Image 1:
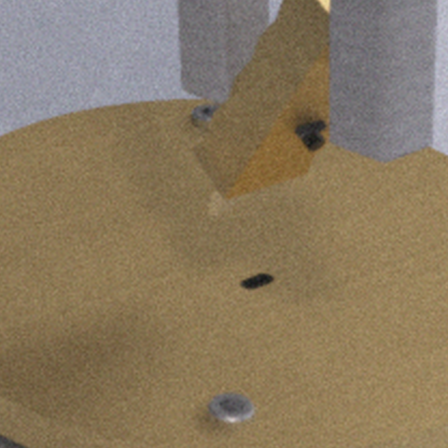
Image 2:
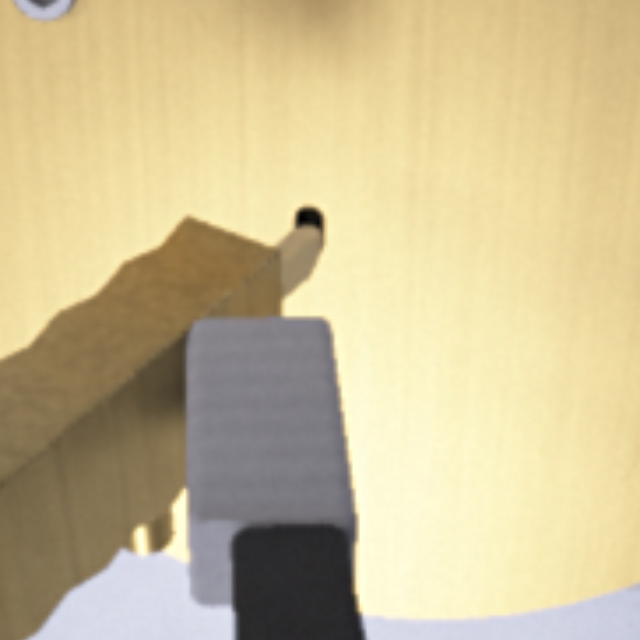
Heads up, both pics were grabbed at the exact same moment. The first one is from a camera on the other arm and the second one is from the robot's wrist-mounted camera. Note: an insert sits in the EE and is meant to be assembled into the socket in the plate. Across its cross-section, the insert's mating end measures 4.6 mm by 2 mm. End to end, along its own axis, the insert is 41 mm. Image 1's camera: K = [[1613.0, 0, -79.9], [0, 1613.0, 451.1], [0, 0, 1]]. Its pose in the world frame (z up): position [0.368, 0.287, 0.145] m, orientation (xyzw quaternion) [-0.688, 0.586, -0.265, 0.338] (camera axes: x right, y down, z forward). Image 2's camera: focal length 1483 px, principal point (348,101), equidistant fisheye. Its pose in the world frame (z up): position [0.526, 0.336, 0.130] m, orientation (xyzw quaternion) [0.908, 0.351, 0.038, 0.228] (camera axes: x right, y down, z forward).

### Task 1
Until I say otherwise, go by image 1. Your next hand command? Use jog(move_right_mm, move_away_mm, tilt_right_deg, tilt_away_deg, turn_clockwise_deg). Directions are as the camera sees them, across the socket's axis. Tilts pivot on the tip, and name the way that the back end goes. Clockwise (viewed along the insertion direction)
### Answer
jog(6.3, 3.2, -19, 19, 0)

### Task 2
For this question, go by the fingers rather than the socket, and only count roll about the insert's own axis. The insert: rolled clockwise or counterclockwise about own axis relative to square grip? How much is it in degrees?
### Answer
1.2° counterclockwise
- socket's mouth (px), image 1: (257,281)
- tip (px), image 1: (217,210)
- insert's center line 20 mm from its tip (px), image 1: (281,113)
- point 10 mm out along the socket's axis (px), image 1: (264,218)
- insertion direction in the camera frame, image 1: [0.03, 0.77, 0.63]
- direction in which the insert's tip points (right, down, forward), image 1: [-0.23, 0.46, 0.86]
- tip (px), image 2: (314,242)
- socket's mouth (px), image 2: (309,231)
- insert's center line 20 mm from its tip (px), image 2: (154,379)
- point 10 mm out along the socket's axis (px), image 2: (295,295)
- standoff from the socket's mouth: 12.6 mm
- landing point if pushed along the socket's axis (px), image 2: (331,164)
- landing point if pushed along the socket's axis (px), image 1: (209,290)
